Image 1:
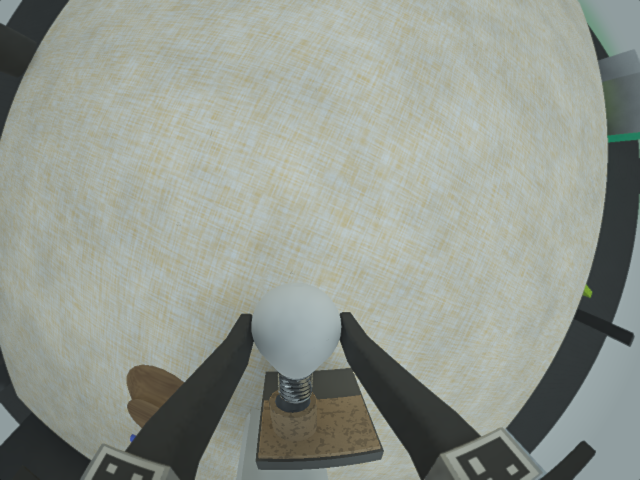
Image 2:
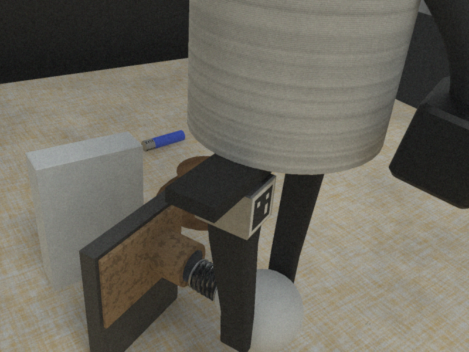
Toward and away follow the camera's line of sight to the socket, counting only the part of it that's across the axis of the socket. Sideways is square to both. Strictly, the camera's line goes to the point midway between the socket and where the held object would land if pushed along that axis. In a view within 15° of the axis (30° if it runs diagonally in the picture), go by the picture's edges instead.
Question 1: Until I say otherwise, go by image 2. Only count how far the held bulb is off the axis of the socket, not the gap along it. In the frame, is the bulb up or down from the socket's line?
It's down from the line in the frame.

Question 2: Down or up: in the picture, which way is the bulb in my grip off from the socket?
down

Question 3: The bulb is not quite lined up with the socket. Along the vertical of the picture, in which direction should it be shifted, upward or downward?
Upward

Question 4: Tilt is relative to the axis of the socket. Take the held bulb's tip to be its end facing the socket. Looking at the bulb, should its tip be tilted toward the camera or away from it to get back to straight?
toward

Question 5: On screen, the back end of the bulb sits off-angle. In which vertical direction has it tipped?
Down

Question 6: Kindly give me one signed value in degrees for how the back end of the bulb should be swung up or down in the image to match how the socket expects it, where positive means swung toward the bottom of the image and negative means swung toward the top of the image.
-3°

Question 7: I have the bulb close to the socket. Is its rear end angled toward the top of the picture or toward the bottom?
Bottom
